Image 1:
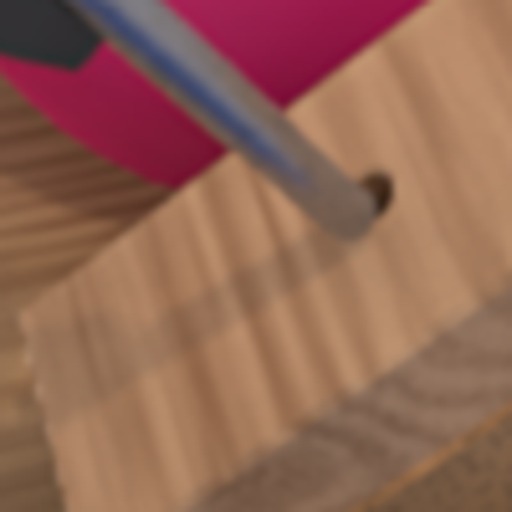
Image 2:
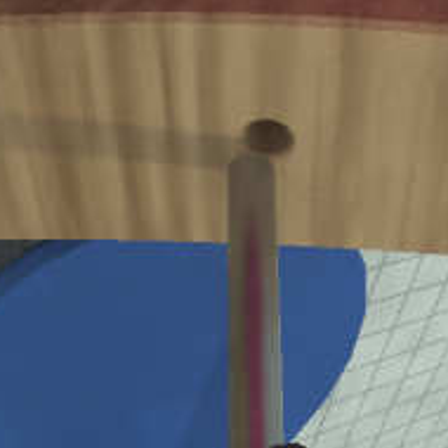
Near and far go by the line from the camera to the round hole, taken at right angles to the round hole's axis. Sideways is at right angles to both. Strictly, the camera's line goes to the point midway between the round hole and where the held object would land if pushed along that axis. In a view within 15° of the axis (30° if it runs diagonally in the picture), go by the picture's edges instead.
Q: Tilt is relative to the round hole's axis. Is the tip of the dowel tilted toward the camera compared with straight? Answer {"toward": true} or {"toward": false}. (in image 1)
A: {"toward": false}
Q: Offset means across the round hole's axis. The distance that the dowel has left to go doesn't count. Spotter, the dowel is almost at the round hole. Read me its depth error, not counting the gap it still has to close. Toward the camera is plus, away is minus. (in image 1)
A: +2.6 mm
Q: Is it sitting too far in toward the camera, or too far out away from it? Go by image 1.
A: Too far in toward the camera
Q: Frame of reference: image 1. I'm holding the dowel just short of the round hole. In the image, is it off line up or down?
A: down
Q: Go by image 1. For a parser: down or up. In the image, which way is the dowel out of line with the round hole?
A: down
